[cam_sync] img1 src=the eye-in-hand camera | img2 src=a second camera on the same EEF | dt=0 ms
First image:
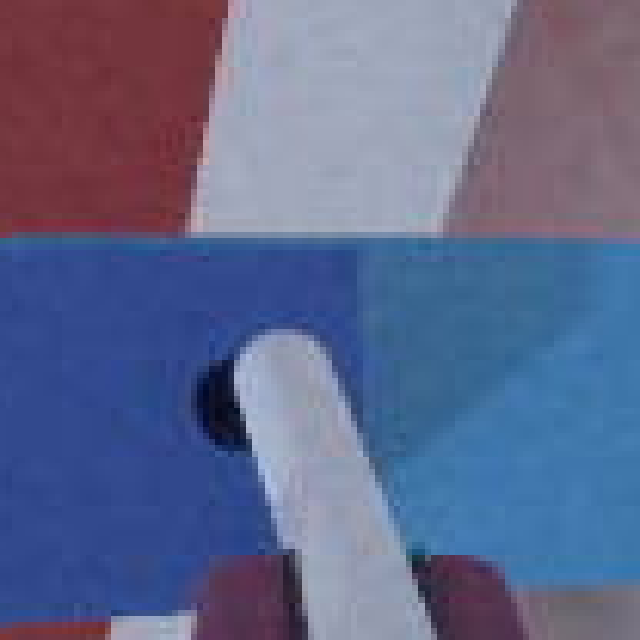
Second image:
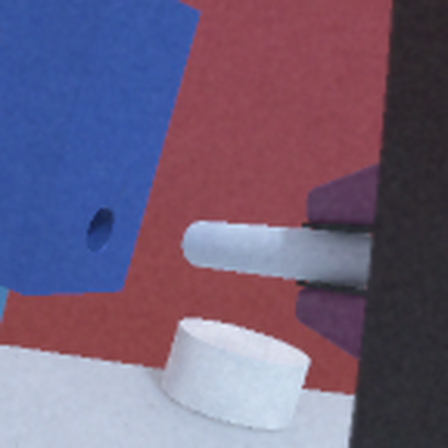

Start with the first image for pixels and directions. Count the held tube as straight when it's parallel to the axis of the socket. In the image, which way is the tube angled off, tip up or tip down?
Tip up

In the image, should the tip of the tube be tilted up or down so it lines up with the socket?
down

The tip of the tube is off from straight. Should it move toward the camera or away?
toward

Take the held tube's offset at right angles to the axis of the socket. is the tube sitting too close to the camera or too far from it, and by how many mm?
too close to the camera, 2.7 mm

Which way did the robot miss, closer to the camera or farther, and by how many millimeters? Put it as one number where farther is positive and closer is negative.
-2.7 mm

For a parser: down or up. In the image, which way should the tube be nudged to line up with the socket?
down

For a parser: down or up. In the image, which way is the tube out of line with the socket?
up

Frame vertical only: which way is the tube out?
Toward the top
